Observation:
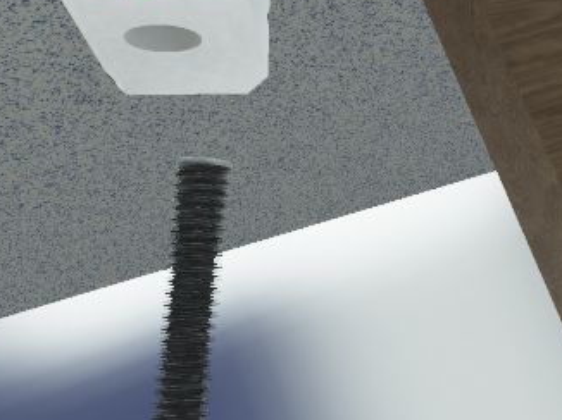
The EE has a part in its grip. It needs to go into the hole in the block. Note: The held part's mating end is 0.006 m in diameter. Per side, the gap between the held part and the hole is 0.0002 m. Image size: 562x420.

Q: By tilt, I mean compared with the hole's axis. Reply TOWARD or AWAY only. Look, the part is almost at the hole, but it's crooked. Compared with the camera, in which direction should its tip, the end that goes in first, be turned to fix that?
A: AWAY
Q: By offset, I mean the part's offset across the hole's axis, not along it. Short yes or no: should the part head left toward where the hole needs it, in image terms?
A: Yes
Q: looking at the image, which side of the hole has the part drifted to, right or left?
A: right
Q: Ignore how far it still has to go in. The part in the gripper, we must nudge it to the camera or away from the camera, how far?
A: To the camera, 29.9 mm.
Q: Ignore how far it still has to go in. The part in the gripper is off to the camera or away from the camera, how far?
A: Away from the camera, 29.9 mm.
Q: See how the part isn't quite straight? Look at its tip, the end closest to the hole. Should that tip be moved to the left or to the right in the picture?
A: Left
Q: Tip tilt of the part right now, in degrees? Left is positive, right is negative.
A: -3.3°
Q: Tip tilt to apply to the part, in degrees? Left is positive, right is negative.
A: +3.3°
